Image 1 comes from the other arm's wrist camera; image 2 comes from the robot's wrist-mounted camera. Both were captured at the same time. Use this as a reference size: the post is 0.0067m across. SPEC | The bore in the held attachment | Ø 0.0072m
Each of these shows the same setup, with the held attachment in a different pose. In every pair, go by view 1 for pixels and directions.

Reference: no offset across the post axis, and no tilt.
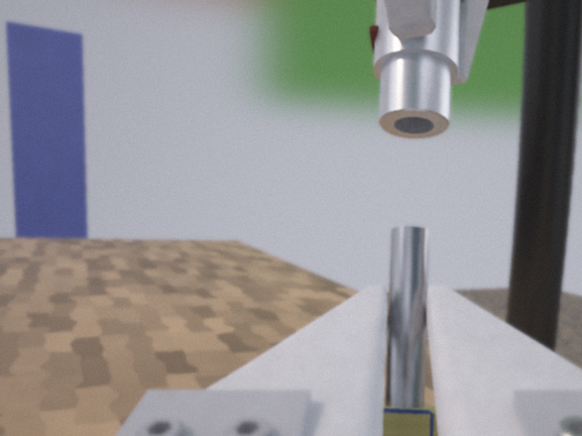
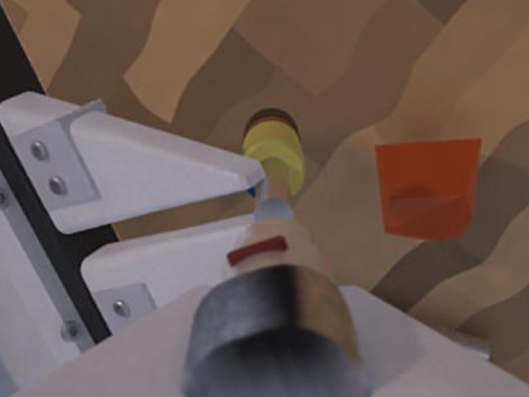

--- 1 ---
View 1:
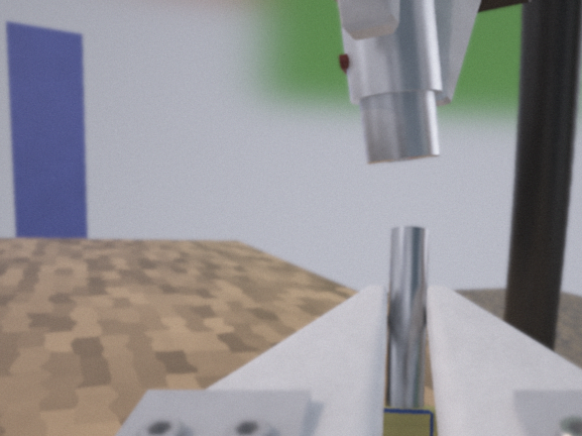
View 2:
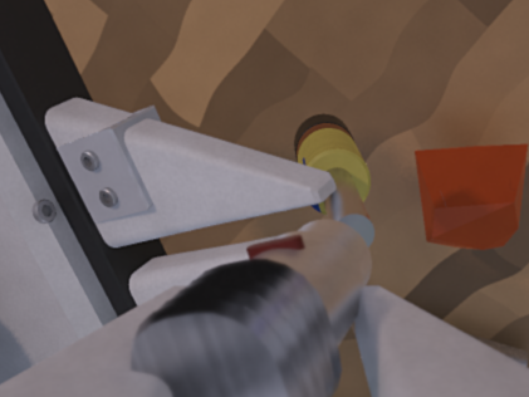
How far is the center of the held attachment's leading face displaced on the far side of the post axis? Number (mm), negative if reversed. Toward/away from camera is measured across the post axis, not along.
-4.4

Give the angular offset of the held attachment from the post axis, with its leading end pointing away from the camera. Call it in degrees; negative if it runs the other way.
19
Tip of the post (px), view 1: (410, 230)
